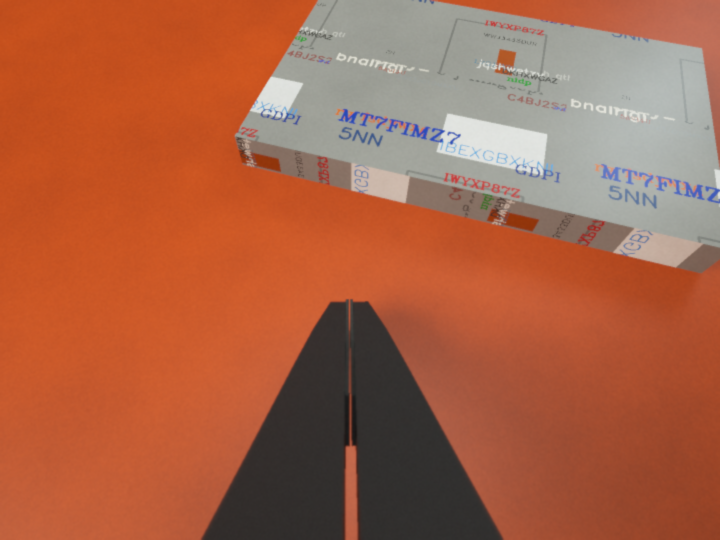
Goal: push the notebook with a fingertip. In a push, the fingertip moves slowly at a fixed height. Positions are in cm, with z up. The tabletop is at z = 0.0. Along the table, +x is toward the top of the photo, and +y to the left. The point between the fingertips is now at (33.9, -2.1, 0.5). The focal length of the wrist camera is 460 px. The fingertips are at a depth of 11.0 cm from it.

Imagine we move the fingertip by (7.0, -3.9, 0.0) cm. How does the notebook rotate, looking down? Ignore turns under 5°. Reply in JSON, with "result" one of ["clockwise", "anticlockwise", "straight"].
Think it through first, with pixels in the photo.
The push goes from (349, 319) to (474, 119).
In the photo, it goes mostly up.
The center of mass is at (483, 103).
The push's line passes through the center of mass.
Pushing up, through the center of mass, slides it with almost no turn.
Answer: {"result": "straight"}
